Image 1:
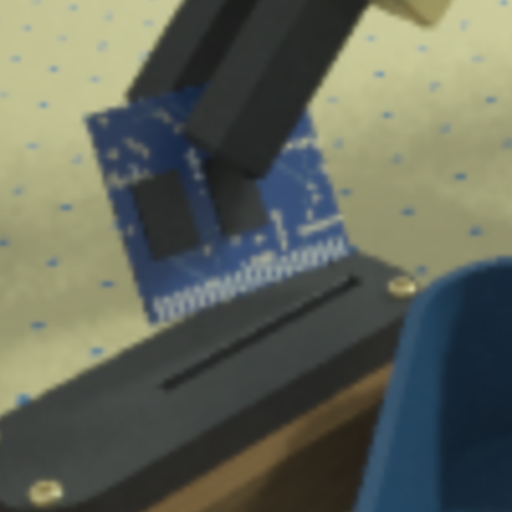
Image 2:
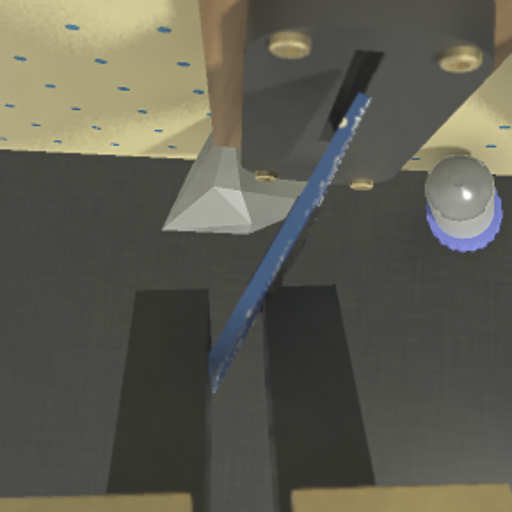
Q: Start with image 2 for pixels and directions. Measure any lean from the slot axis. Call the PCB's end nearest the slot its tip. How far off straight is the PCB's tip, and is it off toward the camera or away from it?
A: 11°, away from the camera
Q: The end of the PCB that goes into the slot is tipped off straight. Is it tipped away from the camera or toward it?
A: away
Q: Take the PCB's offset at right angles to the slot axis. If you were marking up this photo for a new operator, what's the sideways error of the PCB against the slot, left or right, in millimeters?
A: Left, 0.8 mm
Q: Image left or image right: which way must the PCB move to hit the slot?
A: Image right
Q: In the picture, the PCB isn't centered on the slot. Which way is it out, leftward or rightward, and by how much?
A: Leftward, 0.8 mm
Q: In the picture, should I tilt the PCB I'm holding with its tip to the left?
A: Yes
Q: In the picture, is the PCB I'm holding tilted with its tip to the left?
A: No
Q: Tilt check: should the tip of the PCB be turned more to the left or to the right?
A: left
